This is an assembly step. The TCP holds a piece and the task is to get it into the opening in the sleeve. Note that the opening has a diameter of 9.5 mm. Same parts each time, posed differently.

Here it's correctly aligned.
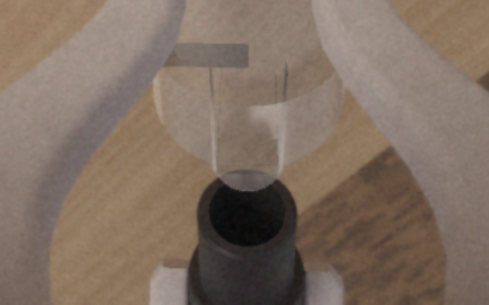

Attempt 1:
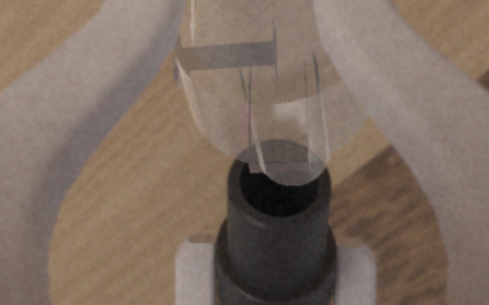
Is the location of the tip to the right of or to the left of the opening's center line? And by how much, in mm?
1.6 mm right

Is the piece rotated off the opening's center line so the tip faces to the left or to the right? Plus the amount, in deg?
8 degrees right

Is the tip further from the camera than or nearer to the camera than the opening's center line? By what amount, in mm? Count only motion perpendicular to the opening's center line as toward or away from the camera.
1.0 mm further

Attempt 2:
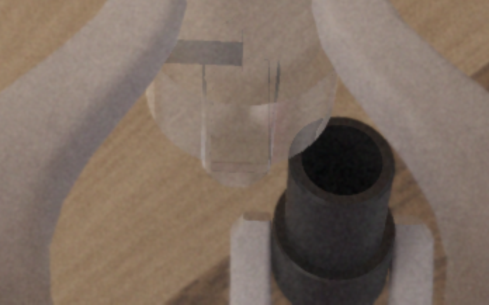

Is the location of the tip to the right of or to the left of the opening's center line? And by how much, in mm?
12.3 mm left

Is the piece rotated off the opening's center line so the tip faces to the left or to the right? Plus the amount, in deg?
2 degrees left

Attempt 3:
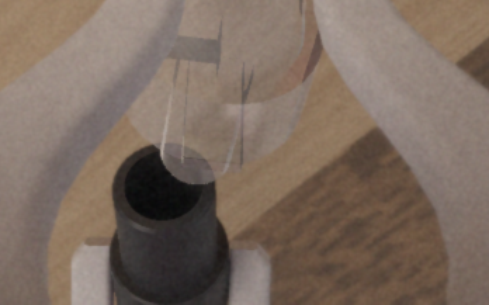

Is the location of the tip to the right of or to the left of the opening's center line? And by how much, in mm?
4.0 mm right

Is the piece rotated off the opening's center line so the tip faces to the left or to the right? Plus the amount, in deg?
9 degrees left

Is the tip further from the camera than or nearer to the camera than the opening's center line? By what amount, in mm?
0.5 mm further

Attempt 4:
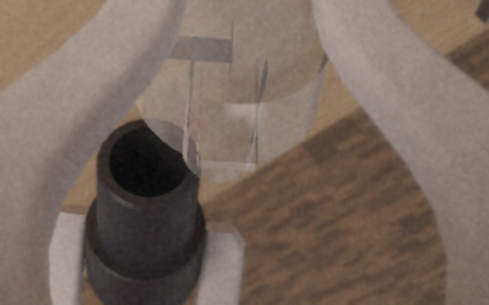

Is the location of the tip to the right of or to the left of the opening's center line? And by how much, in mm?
7.9 mm right

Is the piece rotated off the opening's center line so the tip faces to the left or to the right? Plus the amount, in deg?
0 degrees

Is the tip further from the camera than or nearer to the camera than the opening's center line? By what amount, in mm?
0.8 mm further

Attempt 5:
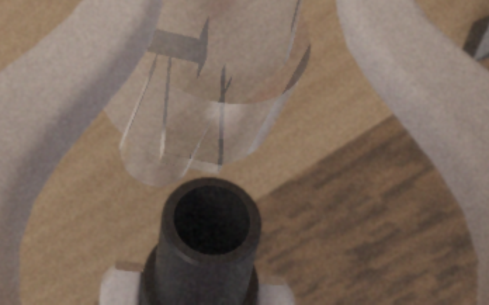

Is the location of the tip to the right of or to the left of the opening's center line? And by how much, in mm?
7.9 mm left

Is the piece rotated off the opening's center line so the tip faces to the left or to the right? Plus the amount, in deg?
11 degrees left

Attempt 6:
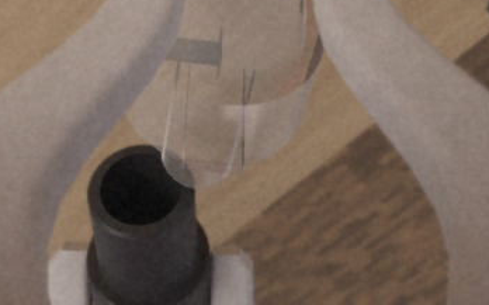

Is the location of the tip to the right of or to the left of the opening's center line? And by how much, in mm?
6.7 mm right

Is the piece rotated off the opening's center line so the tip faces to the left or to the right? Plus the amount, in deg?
9 degrees left

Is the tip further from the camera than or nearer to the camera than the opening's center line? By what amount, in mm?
2.1 mm further

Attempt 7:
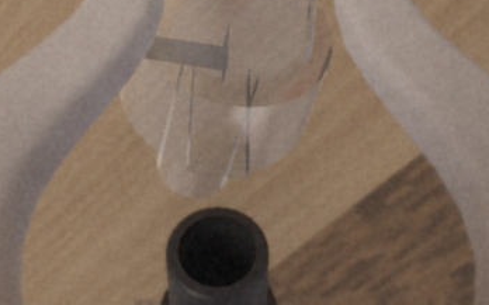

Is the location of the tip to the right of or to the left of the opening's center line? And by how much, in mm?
2.6 mm left

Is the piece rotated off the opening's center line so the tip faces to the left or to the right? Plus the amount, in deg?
12 degrees left

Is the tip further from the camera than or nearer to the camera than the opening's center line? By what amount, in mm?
2.8 mm further
